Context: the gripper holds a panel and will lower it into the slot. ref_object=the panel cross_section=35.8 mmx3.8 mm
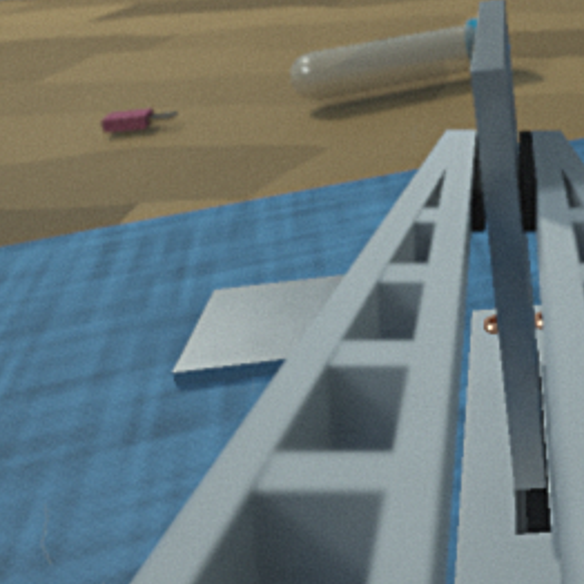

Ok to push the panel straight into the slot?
Yes. It's lined up and straight, so guide it straight in.

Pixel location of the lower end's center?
(526, 392)

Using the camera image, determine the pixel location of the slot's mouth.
(529, 428)

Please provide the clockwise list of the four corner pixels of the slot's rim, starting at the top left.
(513, 351), (539, 349), (551, 530), (516, 533)

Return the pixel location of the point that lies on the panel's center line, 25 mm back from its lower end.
(510, 227)

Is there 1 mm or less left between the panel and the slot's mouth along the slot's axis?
No

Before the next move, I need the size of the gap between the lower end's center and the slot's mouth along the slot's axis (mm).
6

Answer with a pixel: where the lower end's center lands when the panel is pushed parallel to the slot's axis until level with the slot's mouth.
(530, 427)

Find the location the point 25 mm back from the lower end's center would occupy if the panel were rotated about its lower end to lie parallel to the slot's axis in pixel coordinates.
(510, 227)

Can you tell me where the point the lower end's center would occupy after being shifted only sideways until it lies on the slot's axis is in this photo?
(526, 392)
